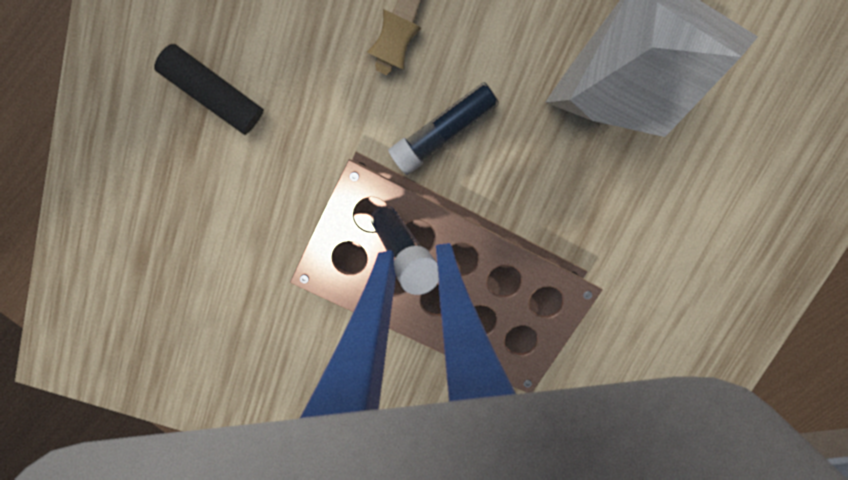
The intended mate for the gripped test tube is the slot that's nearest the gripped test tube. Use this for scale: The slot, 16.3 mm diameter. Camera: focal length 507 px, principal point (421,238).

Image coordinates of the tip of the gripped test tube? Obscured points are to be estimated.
(383,217)
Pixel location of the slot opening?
(371,215)
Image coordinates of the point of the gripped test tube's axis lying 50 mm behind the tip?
(417,272)
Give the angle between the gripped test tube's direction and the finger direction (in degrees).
20°
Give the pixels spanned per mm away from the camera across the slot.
2.1
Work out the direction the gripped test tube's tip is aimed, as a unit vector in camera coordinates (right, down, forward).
[-0.31, -0.43, 0.85]
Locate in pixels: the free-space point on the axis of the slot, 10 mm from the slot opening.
(369,221)
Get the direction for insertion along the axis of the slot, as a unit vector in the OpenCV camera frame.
[0.00, -0.30, 0.95]
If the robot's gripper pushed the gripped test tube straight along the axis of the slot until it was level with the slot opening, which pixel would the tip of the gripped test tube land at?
(383,216)
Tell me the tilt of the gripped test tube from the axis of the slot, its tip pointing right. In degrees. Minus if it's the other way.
-20
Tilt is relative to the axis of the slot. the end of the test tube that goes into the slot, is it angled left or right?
left
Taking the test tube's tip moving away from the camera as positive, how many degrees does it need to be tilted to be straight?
3°
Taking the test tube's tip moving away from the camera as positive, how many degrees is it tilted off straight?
-3°
